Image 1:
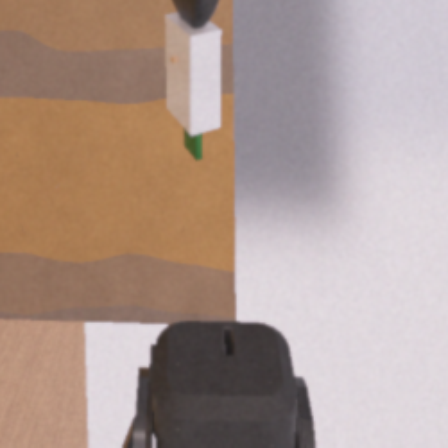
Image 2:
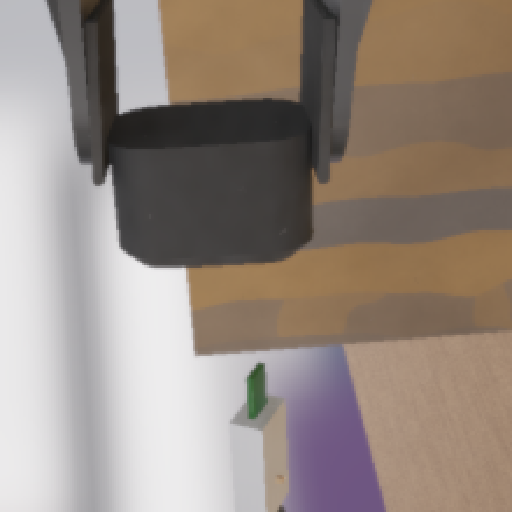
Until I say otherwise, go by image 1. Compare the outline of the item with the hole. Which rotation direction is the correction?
Clockwise

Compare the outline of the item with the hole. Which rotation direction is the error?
Counterclockwise

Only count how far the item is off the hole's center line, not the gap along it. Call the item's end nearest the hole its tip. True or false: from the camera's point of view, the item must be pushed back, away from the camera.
False

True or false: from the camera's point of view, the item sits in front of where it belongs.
False

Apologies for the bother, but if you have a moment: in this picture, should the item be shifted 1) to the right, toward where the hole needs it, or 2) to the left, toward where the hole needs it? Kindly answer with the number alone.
1

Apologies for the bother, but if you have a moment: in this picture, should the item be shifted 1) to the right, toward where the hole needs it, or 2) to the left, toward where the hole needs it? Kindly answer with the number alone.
1

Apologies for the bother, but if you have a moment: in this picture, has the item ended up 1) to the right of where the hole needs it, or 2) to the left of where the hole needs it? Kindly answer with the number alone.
2
